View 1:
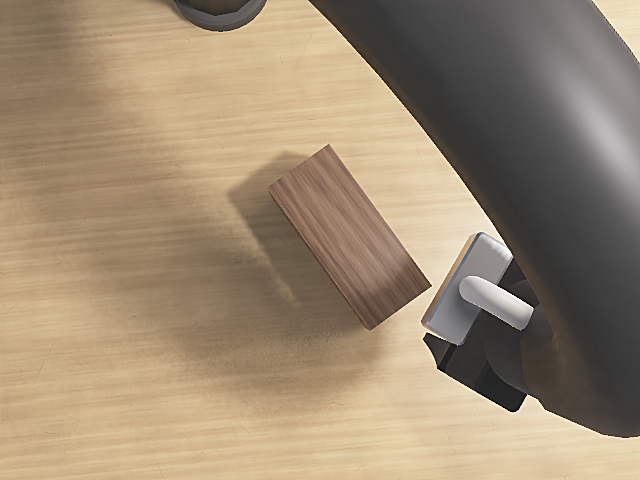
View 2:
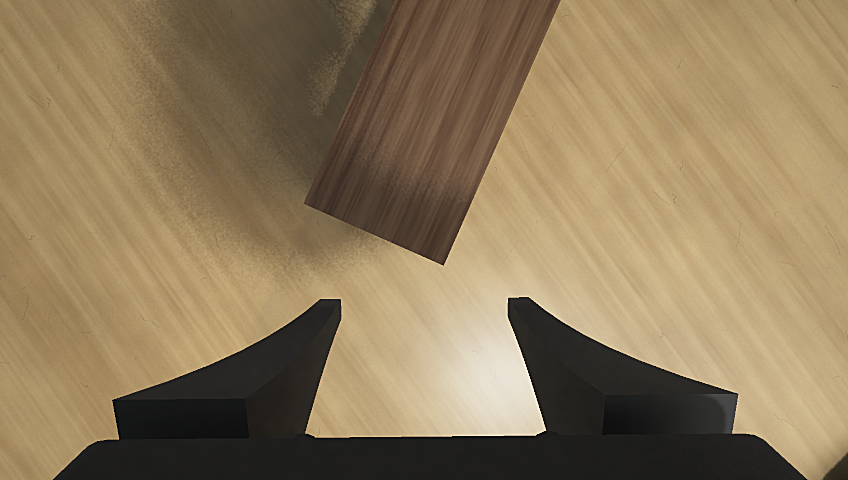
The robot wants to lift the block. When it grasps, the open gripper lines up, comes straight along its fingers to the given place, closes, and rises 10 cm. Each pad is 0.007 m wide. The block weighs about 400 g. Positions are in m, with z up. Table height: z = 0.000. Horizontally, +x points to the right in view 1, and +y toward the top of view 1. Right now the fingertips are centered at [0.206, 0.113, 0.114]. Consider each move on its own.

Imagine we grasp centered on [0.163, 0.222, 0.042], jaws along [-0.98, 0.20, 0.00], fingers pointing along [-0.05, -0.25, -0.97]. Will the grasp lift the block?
No

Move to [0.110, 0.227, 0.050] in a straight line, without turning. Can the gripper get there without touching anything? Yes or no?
No

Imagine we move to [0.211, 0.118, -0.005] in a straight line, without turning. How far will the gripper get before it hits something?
About 0.115 m

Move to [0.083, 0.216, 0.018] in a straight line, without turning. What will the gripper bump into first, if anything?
The block
